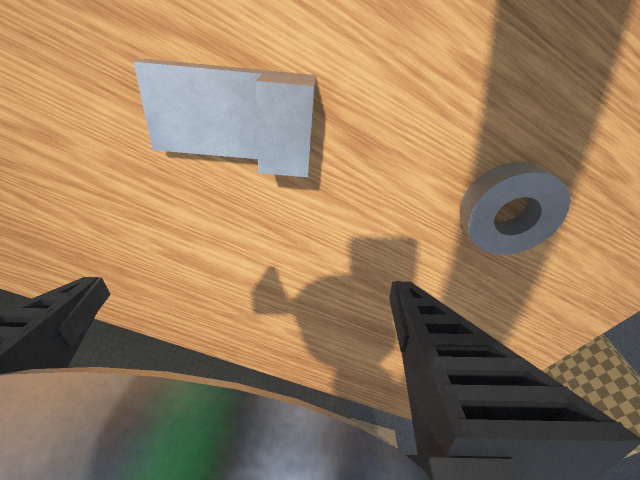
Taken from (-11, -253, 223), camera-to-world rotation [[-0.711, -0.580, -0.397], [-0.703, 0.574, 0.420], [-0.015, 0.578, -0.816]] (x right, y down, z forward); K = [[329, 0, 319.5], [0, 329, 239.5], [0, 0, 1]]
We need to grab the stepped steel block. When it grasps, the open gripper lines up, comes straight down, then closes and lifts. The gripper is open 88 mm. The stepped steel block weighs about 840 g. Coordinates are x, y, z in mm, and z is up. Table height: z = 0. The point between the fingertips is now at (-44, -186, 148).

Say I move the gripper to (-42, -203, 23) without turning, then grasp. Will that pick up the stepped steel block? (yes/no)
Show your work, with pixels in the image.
Open fingertips: (229, 123) and (377, 124)
Their height above the table: 23 mm
Way in: clear.
The fingers overlap it by 13 mm from their tips.
Width at the pads: 30 mm
Once gripped, the pads press on it head-on.
Weight: about 840 g
Center of mass: (247, 118), 26 mm horizontally from the middle of where it's gripped
The pads can hold that.
Answer: yes
